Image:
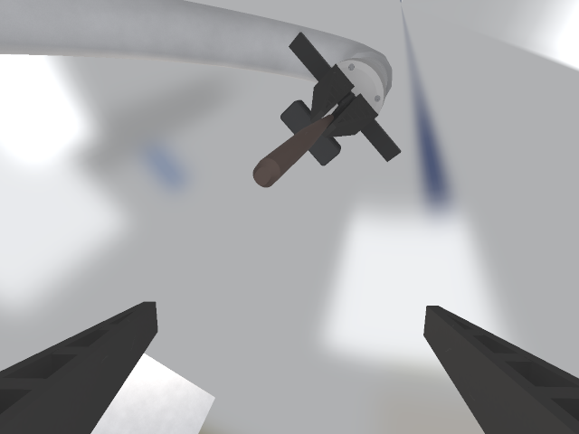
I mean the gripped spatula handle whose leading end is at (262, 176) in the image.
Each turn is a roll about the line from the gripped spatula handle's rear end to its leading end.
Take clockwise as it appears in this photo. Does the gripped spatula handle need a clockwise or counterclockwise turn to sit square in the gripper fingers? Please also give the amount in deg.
Clockwise, 7°
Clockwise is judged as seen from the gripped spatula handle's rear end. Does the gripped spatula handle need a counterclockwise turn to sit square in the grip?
Yes
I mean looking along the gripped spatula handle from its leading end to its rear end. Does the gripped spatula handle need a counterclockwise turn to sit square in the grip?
No
